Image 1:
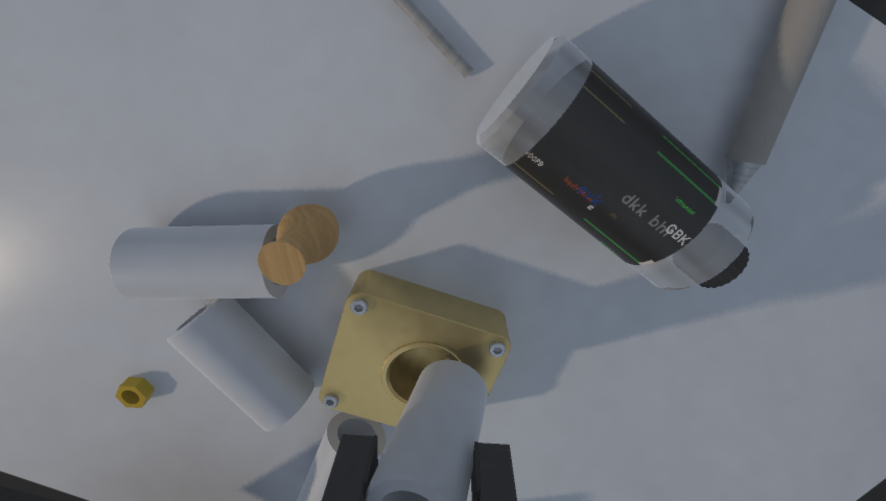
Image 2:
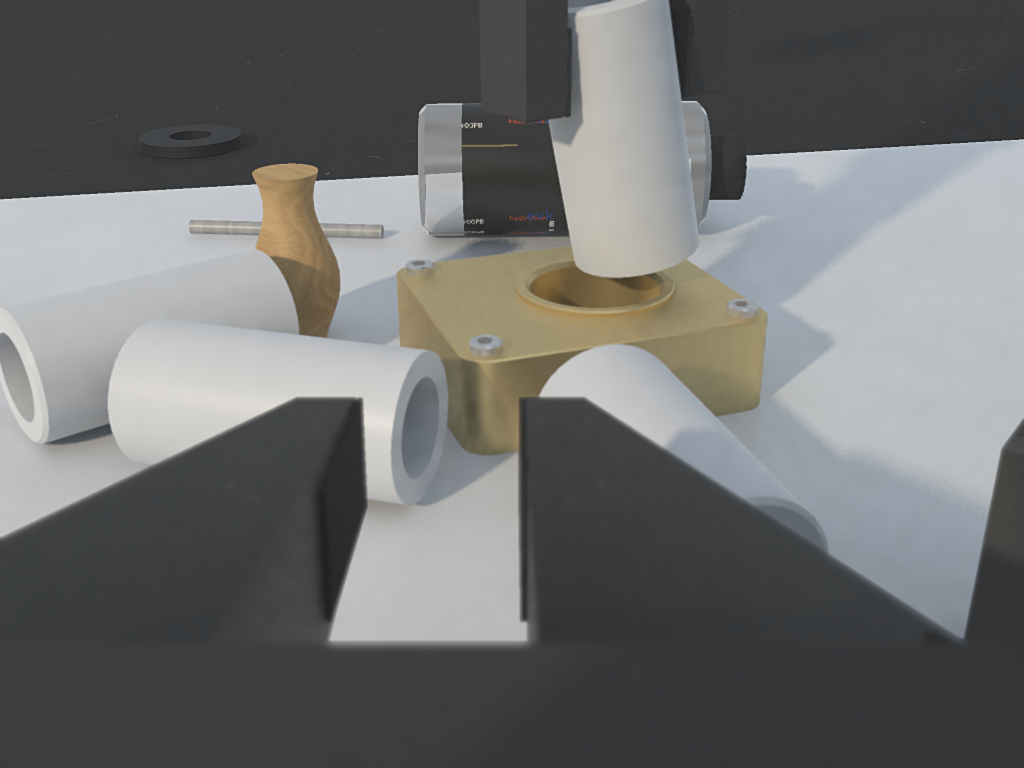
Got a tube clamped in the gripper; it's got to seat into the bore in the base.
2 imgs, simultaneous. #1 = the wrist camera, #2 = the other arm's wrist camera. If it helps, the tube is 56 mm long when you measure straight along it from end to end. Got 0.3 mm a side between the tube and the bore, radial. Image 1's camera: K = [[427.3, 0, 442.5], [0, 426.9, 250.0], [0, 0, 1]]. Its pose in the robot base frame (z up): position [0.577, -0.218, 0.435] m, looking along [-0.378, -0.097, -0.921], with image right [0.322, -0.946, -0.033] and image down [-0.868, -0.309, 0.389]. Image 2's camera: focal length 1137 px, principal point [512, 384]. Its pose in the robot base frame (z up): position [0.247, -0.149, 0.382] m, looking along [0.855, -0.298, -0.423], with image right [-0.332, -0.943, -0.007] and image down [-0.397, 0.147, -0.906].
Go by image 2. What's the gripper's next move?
Tilt the tube's back end 10 degrees right and 5 degrees away from the camera, pivoting on its tip. Shift the tube 8.9 mm left and 7.5 mm toward the camera. Then push it straight in.
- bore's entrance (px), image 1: [423, 379]
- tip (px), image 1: [452, 390]
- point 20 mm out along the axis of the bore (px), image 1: [419, 416]
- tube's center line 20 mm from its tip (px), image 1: [440, 425]
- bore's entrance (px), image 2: [594, 282]
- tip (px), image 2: [636, 249]
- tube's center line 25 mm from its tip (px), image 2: [619, 142]
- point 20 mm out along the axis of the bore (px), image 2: [596, 193]
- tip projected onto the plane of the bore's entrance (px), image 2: [635, 272]
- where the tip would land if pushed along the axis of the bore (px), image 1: [452, 381]

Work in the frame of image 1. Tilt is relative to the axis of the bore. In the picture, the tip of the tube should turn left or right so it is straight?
left

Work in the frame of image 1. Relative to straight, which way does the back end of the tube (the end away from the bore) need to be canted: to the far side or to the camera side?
Far side

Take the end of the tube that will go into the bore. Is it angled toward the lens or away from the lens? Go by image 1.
Away from the lens
